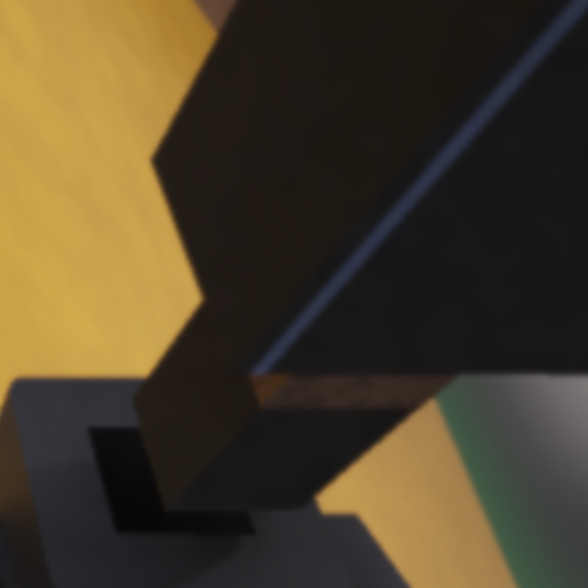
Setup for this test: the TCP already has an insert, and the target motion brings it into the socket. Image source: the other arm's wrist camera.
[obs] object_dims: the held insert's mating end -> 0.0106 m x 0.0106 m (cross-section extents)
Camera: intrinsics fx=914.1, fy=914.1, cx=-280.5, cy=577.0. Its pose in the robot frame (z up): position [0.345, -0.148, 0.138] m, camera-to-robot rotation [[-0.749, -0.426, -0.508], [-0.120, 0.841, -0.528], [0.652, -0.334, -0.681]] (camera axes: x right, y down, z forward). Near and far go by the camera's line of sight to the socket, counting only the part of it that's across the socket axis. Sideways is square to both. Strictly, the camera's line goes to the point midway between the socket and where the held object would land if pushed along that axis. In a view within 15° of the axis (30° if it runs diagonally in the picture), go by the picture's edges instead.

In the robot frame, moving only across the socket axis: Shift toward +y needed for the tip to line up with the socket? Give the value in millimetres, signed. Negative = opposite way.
1.0

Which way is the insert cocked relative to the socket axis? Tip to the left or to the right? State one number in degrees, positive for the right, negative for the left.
-5.0

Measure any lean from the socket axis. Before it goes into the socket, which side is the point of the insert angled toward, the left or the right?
It's angled toward the left.

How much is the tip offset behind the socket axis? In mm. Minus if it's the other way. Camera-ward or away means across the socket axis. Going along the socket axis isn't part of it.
2.2

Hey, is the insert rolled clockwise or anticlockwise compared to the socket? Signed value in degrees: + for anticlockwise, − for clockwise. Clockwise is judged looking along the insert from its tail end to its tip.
2.7

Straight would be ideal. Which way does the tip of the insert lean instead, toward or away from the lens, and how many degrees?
Away from the lens, 1.9°

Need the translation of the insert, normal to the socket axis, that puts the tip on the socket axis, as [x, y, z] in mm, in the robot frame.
[1.9, 1.0, -1.7]

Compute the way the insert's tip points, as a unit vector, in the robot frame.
[-0.61, -0.07, -0.79]

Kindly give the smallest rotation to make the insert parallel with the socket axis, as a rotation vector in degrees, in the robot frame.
[3, 3, -3]

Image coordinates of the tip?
x=210, y=455

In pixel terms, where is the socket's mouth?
x=168, y=478

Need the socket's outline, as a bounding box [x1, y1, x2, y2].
[86, 426, 256, 535]

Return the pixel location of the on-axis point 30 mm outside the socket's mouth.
x=408, y=123

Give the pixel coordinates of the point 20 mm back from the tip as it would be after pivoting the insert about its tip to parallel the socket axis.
x=363, y=242

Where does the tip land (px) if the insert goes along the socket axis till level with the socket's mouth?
x=198, y=472

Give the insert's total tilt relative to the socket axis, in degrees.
5.4°
